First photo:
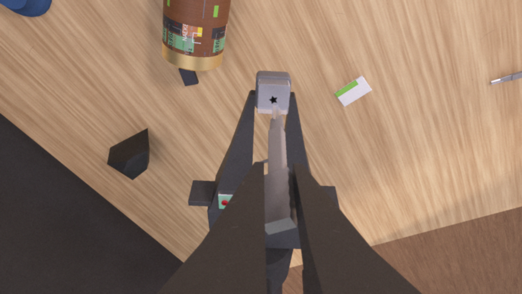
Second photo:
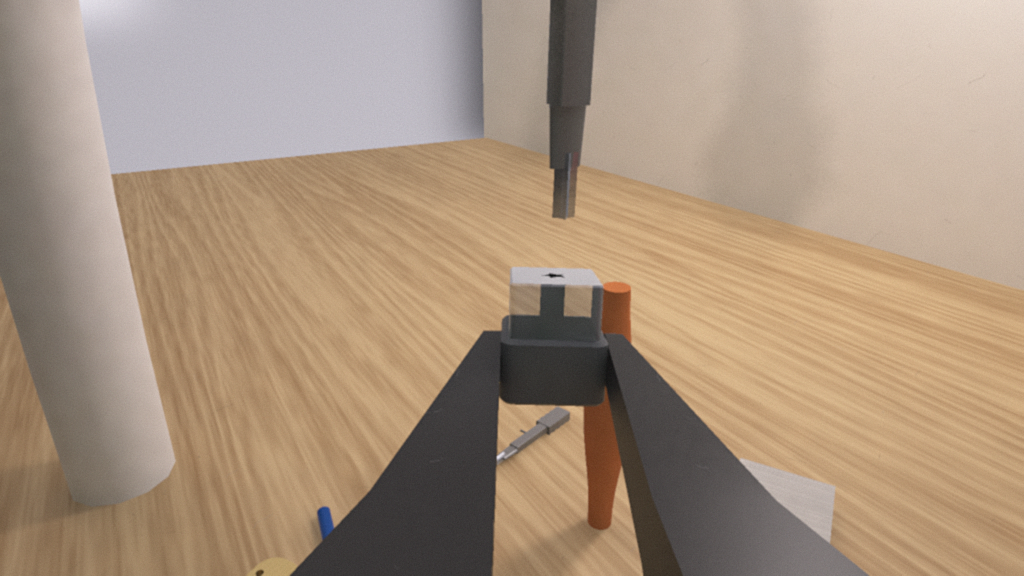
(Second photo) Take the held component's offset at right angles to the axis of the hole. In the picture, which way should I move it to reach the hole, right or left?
left
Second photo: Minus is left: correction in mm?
-1 mm
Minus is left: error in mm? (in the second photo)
1 mm
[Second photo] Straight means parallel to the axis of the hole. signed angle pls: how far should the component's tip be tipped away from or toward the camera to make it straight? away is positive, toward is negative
-11°
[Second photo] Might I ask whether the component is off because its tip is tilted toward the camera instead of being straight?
No
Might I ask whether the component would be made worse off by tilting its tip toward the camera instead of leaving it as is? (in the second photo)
No
